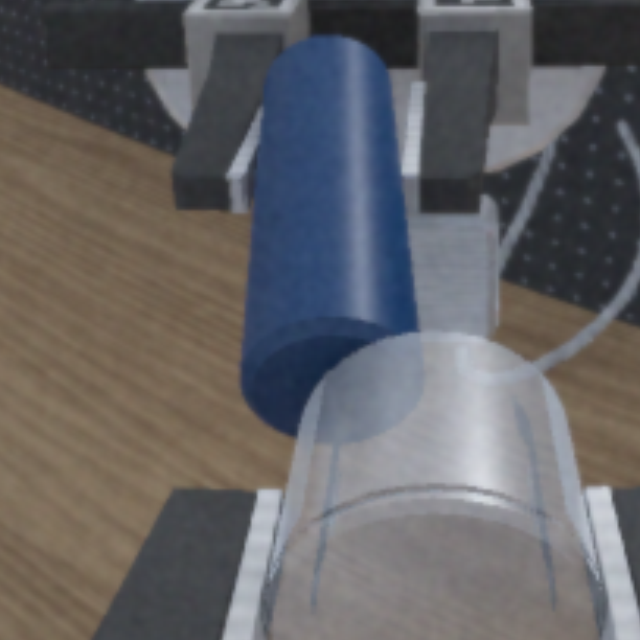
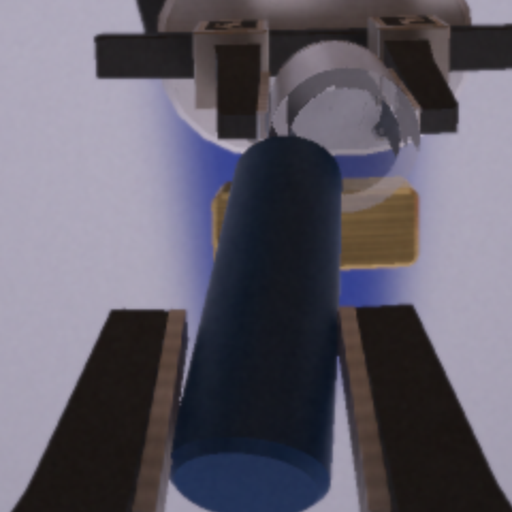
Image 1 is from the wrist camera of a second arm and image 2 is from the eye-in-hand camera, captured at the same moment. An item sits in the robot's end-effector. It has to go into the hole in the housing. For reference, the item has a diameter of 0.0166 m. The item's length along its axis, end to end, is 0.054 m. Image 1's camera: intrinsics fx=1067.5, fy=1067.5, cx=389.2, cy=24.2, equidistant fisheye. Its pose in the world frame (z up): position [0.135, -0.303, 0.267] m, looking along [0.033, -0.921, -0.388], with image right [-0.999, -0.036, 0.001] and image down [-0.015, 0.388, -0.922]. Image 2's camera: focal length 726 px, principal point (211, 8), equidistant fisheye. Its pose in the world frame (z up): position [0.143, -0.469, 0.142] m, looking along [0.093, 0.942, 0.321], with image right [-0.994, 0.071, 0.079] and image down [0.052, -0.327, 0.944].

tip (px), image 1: (332, 393)
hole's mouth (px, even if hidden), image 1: (433, 448)
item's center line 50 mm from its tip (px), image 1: (328, 104)
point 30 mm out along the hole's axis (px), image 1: (433, 301)
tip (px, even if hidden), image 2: (288, 176)
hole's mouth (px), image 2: (344, 142)
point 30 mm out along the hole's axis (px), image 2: (367, 221)
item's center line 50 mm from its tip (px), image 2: (251, 455)
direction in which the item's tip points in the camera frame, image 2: [0.16, -0.39, 0.91]
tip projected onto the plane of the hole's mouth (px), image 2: (288, 171)
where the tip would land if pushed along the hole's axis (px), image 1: (330, 405)

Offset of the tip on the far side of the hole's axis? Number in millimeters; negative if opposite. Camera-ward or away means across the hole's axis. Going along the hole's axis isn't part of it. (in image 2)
+3.1

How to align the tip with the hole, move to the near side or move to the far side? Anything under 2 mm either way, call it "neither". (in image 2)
near side

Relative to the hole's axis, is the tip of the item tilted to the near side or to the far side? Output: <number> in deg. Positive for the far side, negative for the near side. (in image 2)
-14.6

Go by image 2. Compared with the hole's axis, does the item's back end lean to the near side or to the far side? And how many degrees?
far side, 14.6°

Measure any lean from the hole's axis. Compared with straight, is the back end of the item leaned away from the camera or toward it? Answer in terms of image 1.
Toward the camera

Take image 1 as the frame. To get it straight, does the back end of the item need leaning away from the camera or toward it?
Away from the camera
